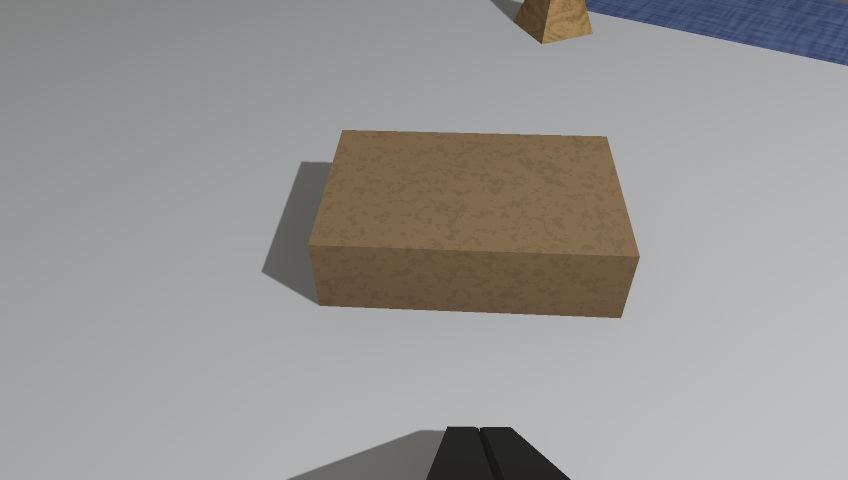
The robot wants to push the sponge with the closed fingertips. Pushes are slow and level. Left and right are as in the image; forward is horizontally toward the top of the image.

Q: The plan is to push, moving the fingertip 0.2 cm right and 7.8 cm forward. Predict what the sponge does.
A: It slides along with almost no turn.
